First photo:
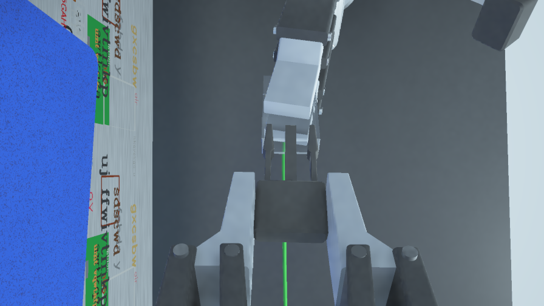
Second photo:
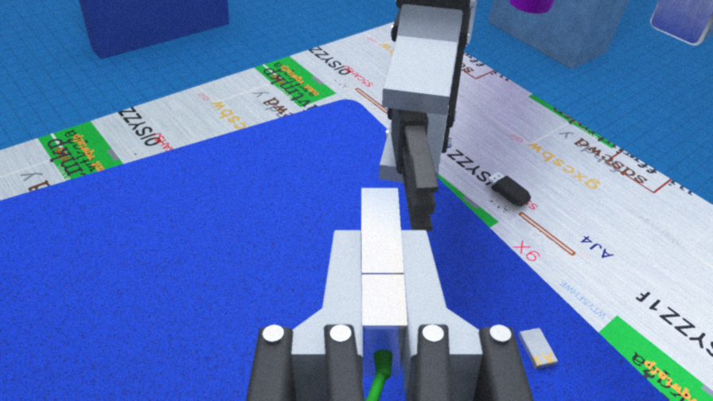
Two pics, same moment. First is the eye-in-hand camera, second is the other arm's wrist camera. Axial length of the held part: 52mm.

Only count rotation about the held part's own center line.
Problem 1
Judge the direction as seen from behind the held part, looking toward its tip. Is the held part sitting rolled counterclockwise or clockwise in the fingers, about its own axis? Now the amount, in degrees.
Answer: 0°
